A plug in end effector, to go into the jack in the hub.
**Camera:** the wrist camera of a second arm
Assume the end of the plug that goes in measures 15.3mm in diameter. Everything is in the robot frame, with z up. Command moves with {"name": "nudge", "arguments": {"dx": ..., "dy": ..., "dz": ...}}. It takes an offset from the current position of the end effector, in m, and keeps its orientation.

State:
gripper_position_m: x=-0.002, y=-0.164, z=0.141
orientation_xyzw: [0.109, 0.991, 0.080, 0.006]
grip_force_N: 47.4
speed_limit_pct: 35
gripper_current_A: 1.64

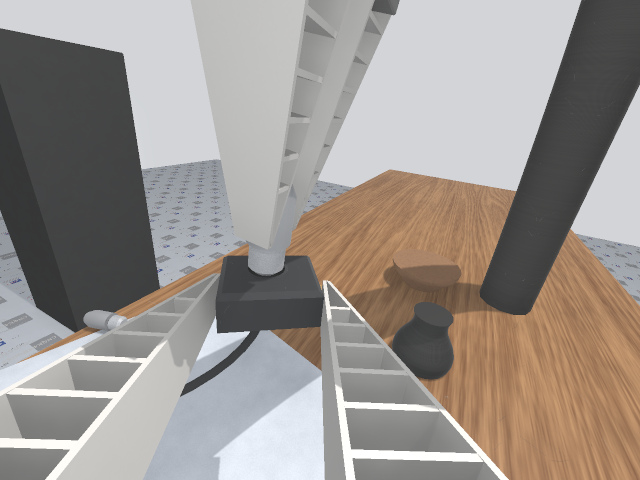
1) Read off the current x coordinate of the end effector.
-0.002 m
